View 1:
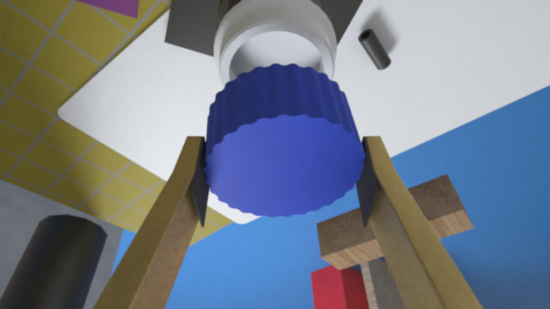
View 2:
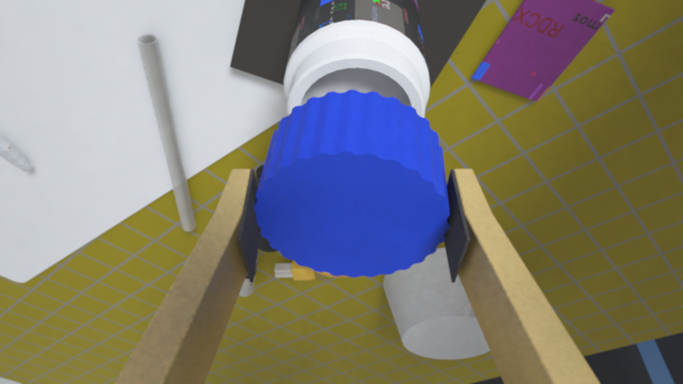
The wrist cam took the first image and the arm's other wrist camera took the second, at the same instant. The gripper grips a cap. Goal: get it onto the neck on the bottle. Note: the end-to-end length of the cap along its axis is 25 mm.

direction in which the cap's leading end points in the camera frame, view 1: [-0.08, -0.75, 0.66]
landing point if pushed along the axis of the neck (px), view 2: [356, 110]
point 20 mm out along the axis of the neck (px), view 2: [354, 154]
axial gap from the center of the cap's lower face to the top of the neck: 26.9 mm
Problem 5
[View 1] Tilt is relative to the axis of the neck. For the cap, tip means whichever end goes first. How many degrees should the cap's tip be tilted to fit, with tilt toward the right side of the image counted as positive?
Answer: 2°
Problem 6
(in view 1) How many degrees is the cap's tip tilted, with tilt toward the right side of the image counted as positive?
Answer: -2°
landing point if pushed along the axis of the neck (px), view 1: [276, 80]
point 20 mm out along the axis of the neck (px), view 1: [278, 105]
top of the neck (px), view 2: [355, 117]
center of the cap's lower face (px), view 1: [279, 123]
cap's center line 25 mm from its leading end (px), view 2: [350, 223]
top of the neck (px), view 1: [276, 74]
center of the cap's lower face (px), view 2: [355, 162]
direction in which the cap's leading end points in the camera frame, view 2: [0.08, -0.73, 0.68]
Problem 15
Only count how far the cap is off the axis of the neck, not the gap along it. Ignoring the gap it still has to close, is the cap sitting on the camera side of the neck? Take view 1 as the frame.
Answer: No
